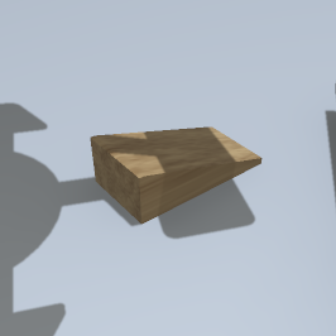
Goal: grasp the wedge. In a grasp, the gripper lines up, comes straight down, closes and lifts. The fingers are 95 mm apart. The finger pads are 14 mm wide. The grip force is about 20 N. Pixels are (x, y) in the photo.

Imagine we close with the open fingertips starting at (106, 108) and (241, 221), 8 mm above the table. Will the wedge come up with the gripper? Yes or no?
Yes
